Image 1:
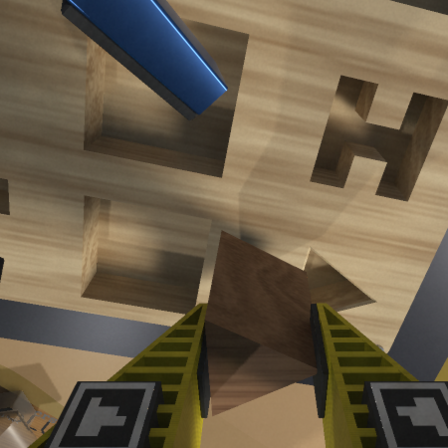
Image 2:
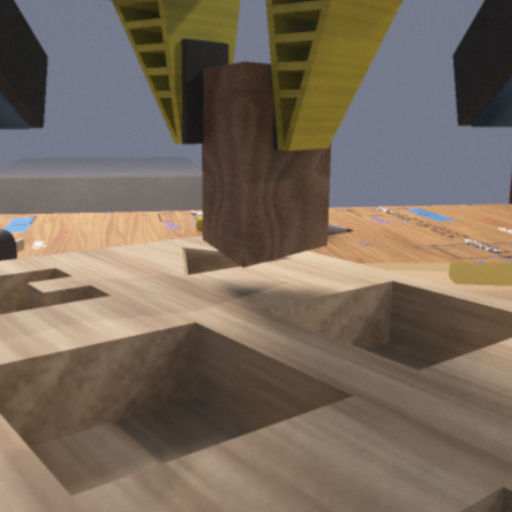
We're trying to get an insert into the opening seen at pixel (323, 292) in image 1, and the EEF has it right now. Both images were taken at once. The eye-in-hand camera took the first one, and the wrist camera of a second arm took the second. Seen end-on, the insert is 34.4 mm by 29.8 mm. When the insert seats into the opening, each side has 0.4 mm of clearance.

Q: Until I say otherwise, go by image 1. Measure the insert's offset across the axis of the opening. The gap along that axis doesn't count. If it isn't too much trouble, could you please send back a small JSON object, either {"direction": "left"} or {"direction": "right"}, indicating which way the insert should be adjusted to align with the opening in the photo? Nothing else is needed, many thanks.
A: {"direction": "right"}
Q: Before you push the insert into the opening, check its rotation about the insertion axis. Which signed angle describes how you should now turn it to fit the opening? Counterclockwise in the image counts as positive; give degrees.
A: -12.5°
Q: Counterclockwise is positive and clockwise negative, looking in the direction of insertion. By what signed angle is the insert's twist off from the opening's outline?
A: +12.5°
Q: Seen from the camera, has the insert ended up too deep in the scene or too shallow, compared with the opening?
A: Too shallow
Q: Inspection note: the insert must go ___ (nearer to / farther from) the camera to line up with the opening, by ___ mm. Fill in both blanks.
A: Farther from, 19.7 mm
